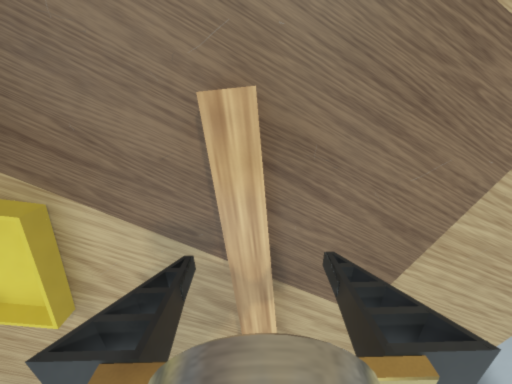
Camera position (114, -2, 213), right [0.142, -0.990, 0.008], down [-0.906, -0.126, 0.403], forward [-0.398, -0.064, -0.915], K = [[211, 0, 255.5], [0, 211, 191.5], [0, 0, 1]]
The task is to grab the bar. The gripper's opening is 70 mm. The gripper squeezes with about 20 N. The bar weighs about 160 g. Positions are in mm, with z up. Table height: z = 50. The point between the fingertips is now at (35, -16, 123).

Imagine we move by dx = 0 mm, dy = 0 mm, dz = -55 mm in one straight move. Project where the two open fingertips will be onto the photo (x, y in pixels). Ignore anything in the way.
(213, 212) and (302, 209)

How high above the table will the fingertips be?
18 mm

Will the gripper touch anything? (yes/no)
no

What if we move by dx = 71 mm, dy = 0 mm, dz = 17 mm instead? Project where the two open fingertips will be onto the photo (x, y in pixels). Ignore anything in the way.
(187, 134) and (396, 127)

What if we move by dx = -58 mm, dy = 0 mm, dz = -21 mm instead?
(200, 302) and (293, 300)

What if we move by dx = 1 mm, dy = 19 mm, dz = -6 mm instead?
(163, 250) and (287, 246)
